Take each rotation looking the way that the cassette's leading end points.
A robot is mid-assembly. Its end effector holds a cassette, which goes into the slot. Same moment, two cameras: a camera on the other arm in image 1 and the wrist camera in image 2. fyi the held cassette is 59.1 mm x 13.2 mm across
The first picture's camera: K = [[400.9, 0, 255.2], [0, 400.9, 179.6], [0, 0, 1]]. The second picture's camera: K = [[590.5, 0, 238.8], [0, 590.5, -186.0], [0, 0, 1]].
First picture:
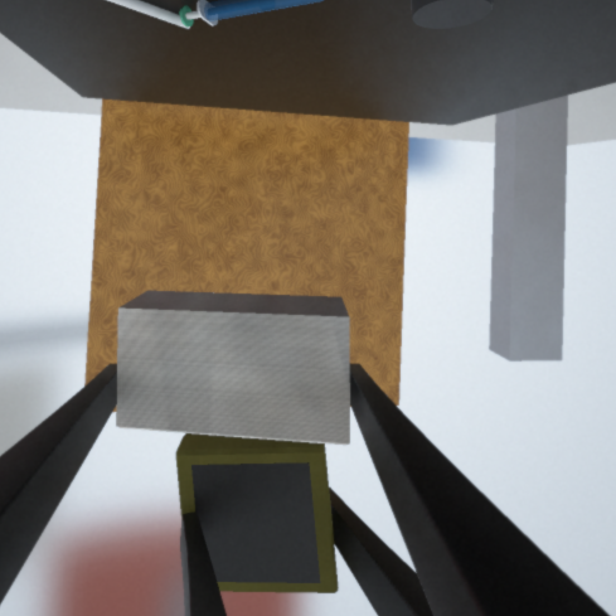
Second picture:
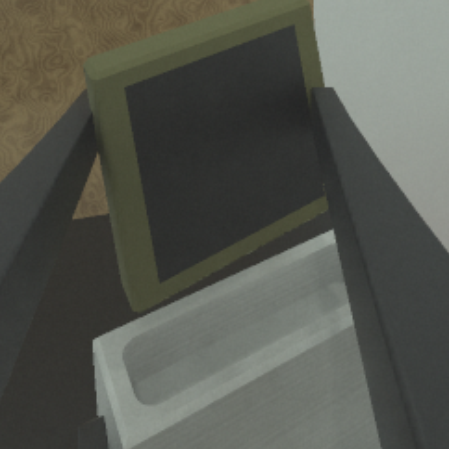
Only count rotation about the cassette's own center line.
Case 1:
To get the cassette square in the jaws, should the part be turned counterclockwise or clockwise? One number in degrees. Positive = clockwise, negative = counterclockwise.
26

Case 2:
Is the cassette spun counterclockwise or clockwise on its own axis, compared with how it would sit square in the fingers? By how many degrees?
Counterclockwise, 26°
